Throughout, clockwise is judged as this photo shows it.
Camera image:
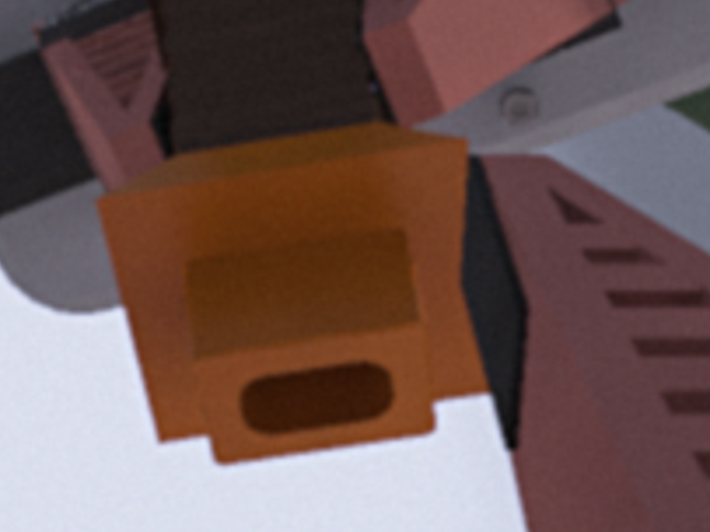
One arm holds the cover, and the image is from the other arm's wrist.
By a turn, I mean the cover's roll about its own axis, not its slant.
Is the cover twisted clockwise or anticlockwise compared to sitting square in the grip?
clockwise
